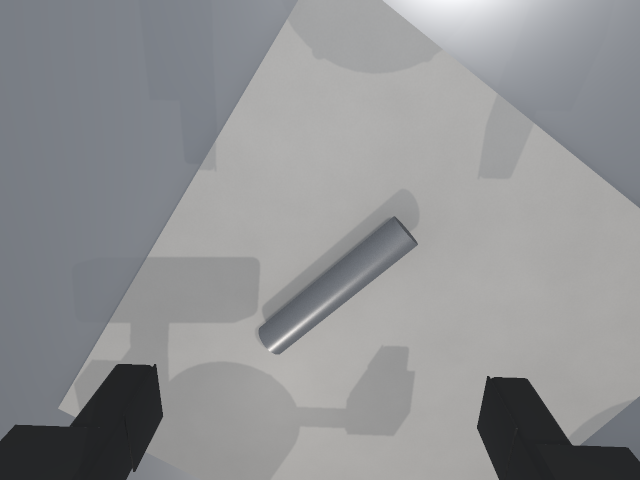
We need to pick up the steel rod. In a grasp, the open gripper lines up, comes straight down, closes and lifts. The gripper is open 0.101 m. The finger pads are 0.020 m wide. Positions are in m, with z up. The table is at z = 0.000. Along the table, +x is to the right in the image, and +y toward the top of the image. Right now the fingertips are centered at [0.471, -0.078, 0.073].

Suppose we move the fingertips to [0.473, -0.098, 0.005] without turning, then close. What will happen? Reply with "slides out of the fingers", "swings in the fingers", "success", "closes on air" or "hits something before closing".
success

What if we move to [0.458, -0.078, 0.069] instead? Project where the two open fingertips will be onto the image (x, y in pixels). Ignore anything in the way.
[125, 382] and [437, 393]

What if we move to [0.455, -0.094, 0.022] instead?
[172, 340] and [400, 348]

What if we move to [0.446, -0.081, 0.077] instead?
[75, 407] and [403, 419]

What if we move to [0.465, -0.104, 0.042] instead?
[182, 391] and [431, 400]

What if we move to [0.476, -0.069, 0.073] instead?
[172, 367] and [501, 379]

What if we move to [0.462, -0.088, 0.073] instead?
[136, 415] and [449, 427]
